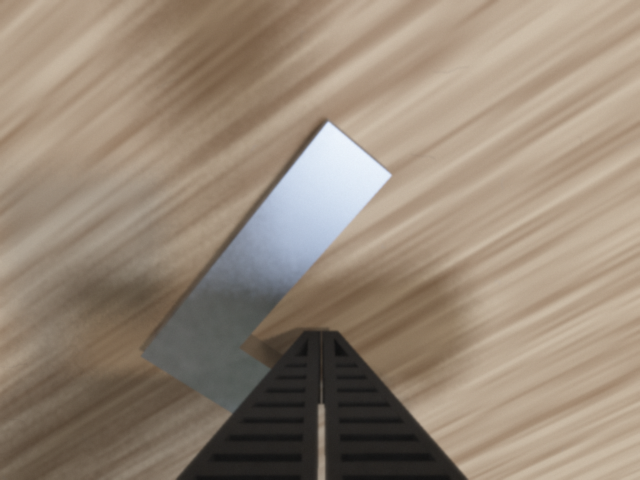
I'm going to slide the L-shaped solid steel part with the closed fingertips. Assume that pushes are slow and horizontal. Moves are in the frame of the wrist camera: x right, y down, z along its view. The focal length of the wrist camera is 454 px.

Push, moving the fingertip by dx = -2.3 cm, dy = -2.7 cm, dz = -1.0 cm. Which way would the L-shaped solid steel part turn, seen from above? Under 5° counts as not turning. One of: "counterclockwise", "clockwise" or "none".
counterclockwise

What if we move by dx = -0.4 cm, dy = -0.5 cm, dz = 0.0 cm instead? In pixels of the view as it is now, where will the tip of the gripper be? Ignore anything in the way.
(308, 324)
